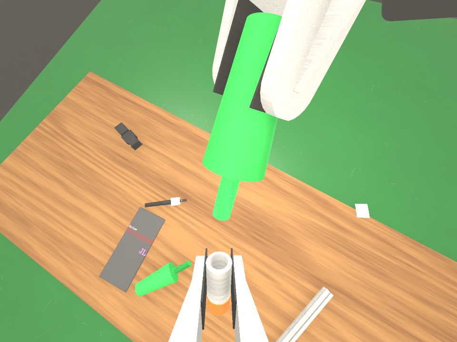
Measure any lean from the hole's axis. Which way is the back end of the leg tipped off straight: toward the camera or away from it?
The back end is tipped away from the camera.
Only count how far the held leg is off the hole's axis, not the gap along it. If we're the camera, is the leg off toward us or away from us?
away from us
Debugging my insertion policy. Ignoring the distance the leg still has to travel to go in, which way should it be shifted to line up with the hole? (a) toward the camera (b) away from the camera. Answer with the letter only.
a
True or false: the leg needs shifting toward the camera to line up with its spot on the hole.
True
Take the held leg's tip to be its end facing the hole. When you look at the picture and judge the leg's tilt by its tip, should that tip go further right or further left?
The tip should go further right.
